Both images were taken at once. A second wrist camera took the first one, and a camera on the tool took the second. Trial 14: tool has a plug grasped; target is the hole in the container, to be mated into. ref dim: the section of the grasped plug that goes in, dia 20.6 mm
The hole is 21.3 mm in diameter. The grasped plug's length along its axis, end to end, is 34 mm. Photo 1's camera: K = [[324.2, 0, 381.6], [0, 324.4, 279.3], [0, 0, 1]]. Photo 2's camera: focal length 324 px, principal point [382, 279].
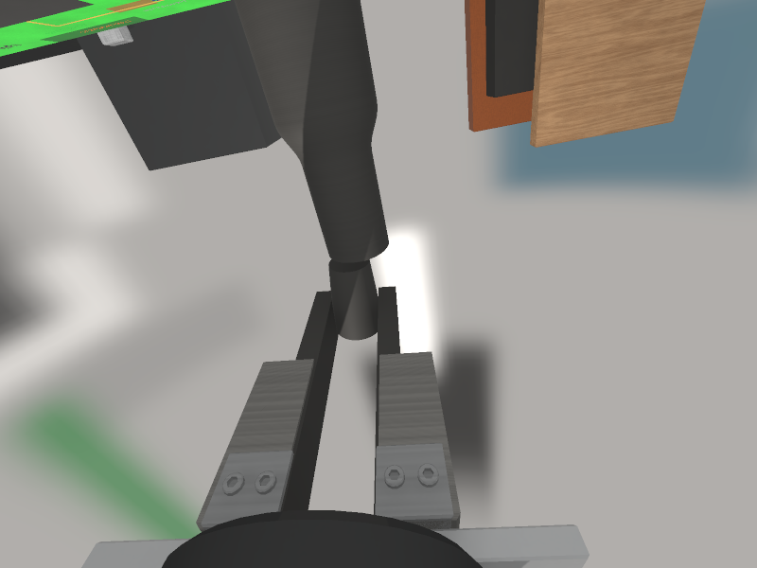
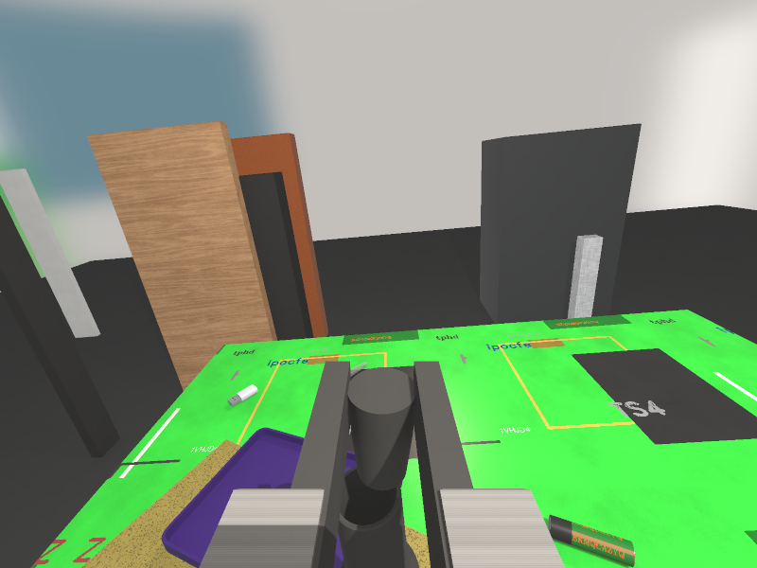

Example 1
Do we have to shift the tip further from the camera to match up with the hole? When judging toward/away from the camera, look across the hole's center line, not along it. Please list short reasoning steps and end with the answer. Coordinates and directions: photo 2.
Photo 2: tip at [382, 466], hole at [366, 493]
Photo 1: tip at [349, 261], hole at [359, 248]
Let g be the gap along the axis, d the offset away from photo 2's camera, and s the offset to the right in photo 2
s ≈ 6.7 mm
In photo 2 it looks 6.4 mm out along the axis: 0.6 g + 0.8 d - 0.03 s = 6.4
In photo 1 it looks 4.6 mm out along the axis: 0.9 g - 0.41 d - 0.13 s = 4.6
Solving: g = 7.3 mm, d = 2.8 mm
Answer: no
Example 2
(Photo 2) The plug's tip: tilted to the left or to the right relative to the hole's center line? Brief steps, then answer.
Tip at [382, 466]
30 mm back along its center line: [382, 398]
If it were straight, that would be at [373, 398]
The difference has a component of 8.5 px to the right
At about 3.13 px/mm, that's 8.5 / 3.13 = 2.7 mm
Its rear end leans asin(2.7 / 30) = 5° that way, so its tip points to the left
Answer: left
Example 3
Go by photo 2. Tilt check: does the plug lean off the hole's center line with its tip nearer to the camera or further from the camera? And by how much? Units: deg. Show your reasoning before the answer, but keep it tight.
If it were straight, the plug would be seen about 40° from end-on
It's seen about 39° from end-on
Its rear end leans 40 - 39 = 1° nearer to the camera, so its tip points further from the camera
Answer: further, 1°
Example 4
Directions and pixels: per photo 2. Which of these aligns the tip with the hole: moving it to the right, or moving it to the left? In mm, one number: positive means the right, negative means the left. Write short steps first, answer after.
Tip at [382, 466], hole at [366, 493]
Gap along the axis ≈ 7.4 mm
Pushed straight in, it lands at [383, 481]
Its miss has a component of 18.9 px to the right
Scale that way ≈ 2.84 px/mm
Offset = 18.9 / 2.84 = 6.7 mm
Answer: -6.7
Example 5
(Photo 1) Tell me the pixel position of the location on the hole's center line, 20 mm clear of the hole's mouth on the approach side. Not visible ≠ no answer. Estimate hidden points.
[369, 289]
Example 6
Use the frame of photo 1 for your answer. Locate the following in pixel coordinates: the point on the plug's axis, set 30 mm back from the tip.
[358, 317]
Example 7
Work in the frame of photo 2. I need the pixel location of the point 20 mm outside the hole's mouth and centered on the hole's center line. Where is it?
[359, 450]
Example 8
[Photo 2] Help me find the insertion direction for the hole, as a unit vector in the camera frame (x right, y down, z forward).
[0.09, 0.93, 0.35]
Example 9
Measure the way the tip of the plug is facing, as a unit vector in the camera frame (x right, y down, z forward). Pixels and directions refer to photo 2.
[0.00, 0.93, 0.36]
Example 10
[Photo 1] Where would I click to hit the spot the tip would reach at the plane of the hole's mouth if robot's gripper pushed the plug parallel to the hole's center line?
[344, 246]
